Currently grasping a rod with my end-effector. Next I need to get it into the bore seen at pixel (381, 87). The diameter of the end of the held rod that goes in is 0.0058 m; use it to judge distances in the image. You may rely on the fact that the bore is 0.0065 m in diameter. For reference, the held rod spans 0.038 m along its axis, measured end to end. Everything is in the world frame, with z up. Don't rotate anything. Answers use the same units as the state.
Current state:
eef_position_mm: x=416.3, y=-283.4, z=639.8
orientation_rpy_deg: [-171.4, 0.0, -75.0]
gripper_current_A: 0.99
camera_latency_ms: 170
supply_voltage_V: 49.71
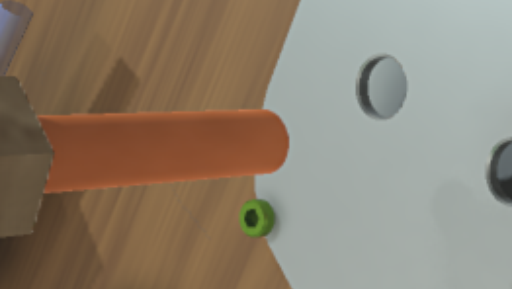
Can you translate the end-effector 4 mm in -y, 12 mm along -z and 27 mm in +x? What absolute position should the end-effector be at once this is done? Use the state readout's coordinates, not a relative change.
x=443.3, y=-287.4, z=627.8
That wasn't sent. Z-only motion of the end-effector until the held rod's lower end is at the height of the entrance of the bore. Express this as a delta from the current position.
x=0.0, y=0.0, z=-18.3
